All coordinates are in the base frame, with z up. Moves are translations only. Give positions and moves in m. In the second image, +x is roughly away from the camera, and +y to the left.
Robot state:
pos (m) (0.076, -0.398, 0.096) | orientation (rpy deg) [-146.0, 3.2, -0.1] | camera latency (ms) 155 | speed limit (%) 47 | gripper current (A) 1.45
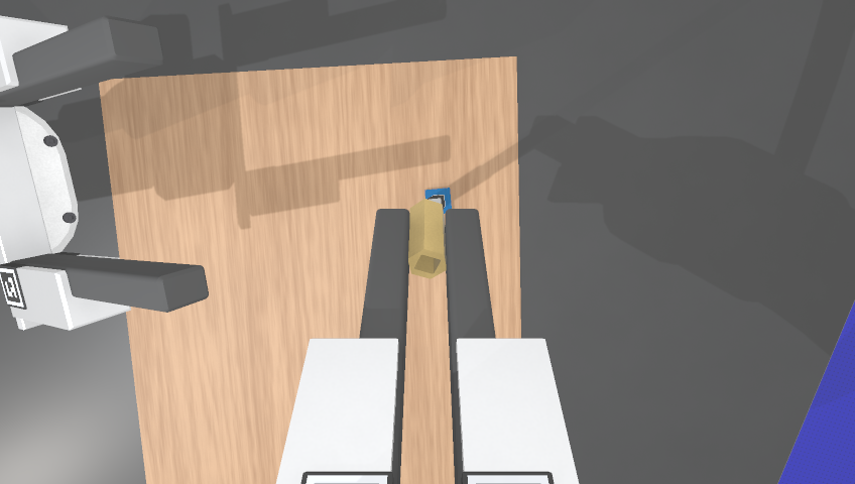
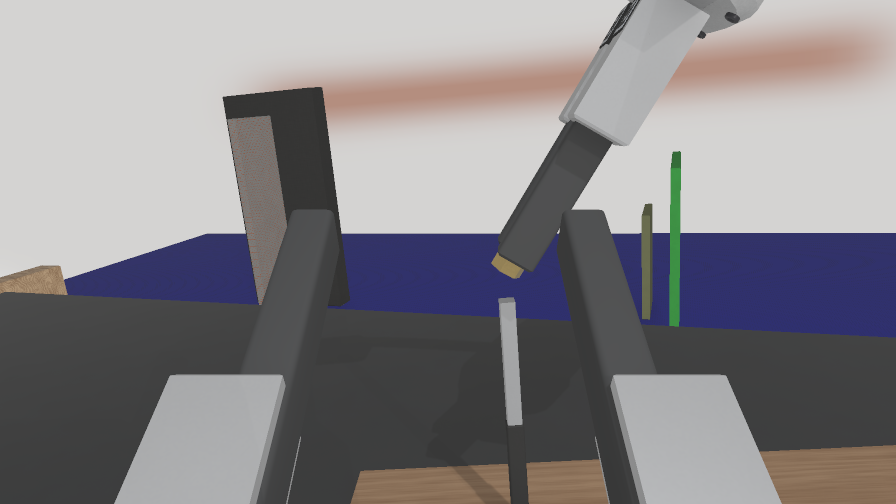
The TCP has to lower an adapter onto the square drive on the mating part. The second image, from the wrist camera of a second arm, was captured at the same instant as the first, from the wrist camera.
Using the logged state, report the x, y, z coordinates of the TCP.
(0.076, -0.398, 0.096)

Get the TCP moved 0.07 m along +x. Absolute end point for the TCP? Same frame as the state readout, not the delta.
(0.146, -0.398, 0.096)
